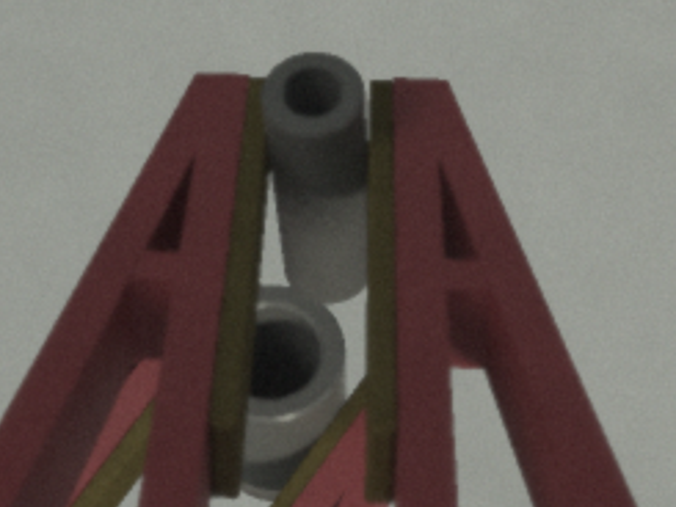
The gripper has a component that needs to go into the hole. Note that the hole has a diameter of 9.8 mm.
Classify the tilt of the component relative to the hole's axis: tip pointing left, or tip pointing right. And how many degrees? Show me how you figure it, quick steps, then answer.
Tip at x=328, y=264
20 mm back along its center line: x=317, y=140
If it were straight, that would be at x=324, y=148
The difference has a component of 6.2 px left
At about 12.56 px/mm, that's 6.2 / 12.56 = 0.5 mm
Its rear end leans asin(0.5 / 20) = 1° that way, so its tip points right
Final answer: 1° right
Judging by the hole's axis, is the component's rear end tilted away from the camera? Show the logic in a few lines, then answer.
Tip at x=328, y=264
20 mm back along its center line: x=317, y=140
If it were straight, that would be at x=324, y=148
The difference has a component of 8.4 px away from the camera
At about 10.71 px/mm, that's 8.4 / 10.71 = 0.8 mm
Its rear end leans asin(0.8 / 20) = 2° that way, so its tip points towards the camera
Final answer: yes
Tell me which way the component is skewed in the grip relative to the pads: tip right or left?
right
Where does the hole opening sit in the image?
x=270, y=350
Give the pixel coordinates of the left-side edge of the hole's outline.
x=220, y=354
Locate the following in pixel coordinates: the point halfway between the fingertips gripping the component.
x=320, y=110
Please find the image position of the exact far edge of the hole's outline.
x=267, y=305
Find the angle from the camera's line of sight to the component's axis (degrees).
30
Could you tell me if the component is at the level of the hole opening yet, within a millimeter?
no
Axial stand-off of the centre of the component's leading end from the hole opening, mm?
17.3 mm
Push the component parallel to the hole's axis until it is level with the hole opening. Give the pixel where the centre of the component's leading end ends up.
x=331, y=346
